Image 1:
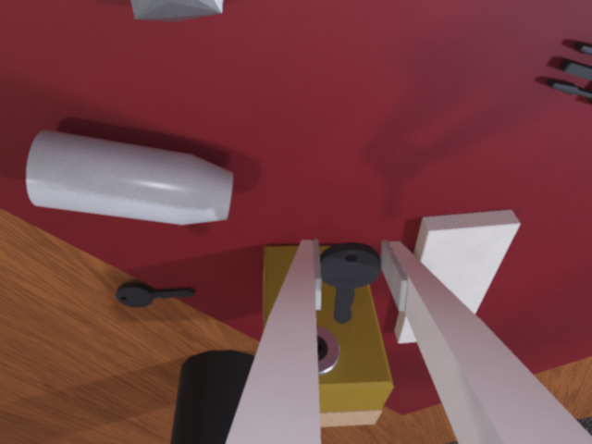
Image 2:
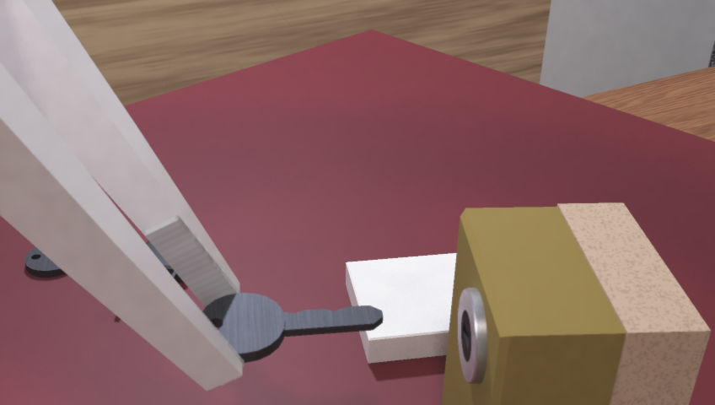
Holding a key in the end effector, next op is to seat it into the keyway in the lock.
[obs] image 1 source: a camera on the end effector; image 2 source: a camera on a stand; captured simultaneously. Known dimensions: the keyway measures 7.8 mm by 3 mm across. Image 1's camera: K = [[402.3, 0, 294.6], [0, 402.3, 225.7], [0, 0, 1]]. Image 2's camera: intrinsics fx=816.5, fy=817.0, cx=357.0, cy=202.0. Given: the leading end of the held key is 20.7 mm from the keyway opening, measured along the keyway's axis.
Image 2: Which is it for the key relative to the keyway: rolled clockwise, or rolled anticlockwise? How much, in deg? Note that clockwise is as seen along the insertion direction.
5 degrees clockwise
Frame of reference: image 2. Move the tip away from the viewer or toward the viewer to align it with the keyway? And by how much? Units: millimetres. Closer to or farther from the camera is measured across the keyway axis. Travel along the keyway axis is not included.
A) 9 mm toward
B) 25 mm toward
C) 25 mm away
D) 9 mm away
A
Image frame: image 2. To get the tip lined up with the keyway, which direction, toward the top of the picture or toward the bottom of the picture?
down
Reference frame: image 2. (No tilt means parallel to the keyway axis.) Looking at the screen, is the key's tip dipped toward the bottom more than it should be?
No
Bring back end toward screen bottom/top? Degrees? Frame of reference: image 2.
Toward screen top, 3°
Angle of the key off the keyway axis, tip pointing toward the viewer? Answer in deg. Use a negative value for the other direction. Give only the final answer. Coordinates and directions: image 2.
-3
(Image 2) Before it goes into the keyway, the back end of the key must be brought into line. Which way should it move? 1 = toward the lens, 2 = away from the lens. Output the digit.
2
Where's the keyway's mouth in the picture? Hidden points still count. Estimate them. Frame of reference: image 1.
(313, 347)
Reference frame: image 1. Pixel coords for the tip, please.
(341, 321)
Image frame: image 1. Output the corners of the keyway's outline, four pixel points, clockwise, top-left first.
(305, 345), (321, 344), (322, 350), (305, 351)
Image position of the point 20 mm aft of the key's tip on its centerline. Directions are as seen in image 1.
(345, 294)
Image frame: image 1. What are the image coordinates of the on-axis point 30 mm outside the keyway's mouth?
(320, 312)
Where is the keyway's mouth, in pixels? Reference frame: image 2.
(466, 335)
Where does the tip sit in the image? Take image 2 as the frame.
(382, 316)
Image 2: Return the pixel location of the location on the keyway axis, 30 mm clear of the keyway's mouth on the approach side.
(349, 338)
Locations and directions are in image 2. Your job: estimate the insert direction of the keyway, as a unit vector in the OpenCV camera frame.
[1.00, -0.01, 0.07]
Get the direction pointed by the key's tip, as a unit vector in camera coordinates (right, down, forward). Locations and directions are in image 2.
[0.99, -0.05, 0.13]
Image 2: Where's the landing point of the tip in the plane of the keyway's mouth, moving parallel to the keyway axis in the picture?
(459, 314)
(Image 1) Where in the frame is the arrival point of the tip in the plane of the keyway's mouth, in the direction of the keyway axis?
(335, 344)
